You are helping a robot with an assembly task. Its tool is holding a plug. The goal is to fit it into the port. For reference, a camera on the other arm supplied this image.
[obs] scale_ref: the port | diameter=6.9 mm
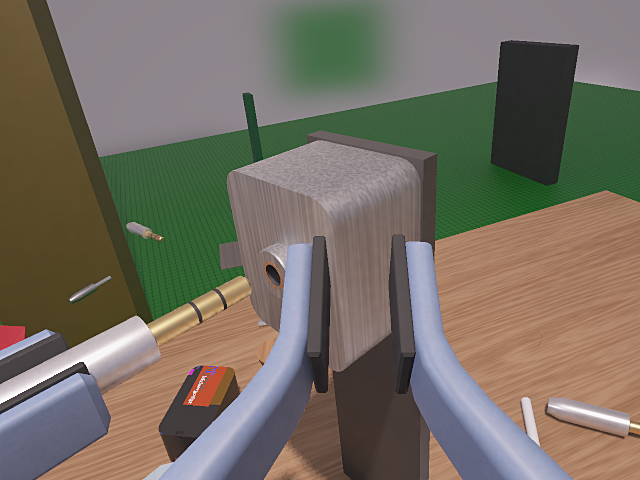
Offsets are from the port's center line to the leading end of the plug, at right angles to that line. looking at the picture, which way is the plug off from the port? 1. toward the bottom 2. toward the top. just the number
2
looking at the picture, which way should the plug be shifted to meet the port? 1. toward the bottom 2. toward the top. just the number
1
